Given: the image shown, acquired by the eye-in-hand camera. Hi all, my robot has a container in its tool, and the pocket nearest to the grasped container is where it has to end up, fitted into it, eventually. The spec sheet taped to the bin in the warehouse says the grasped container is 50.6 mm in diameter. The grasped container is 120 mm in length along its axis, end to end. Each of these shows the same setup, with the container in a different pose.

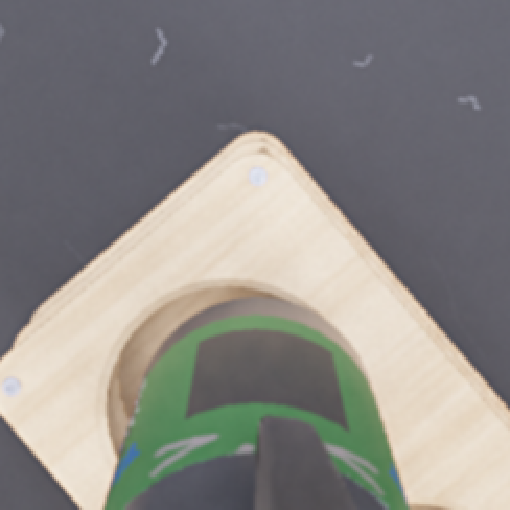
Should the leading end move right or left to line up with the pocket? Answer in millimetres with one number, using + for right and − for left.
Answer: -6
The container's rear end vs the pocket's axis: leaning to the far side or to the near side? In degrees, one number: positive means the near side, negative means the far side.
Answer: 0
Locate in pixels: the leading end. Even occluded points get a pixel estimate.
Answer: (256, 413)

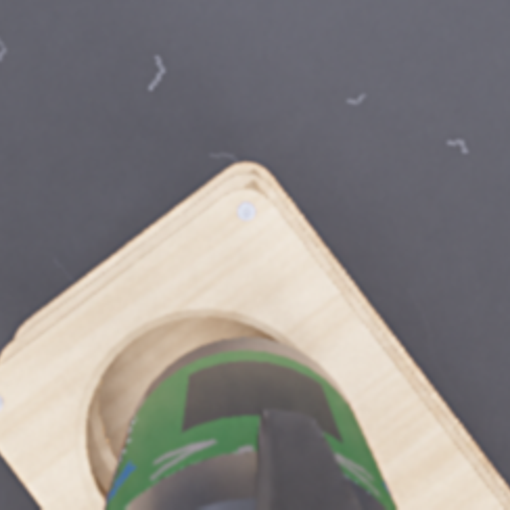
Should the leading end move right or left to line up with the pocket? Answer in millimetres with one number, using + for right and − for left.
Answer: -9
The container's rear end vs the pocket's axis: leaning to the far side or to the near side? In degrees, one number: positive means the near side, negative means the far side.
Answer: +6
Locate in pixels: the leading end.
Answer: (244, 457)

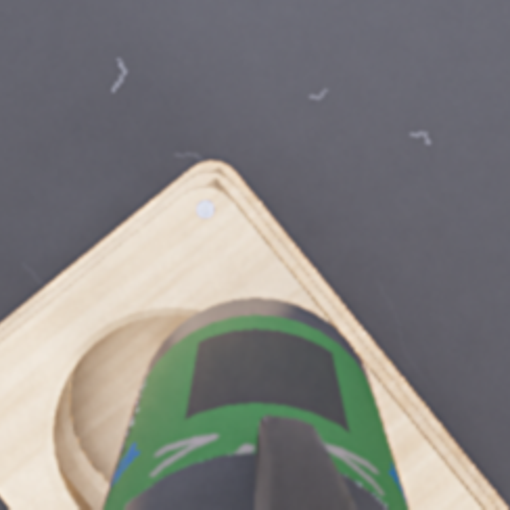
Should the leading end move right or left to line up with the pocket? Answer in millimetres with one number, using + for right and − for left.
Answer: -17
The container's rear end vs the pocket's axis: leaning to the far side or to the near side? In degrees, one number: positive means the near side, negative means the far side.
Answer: 0
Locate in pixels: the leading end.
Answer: (256, 413)

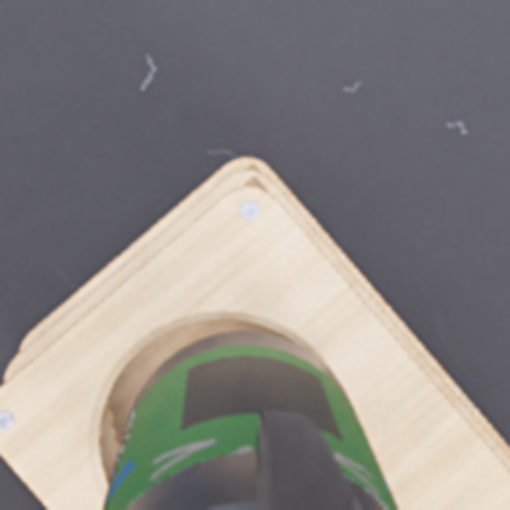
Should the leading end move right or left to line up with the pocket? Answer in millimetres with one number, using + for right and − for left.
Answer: -5
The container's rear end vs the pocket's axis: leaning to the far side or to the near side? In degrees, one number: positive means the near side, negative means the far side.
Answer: +6
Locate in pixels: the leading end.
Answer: (242, 450)
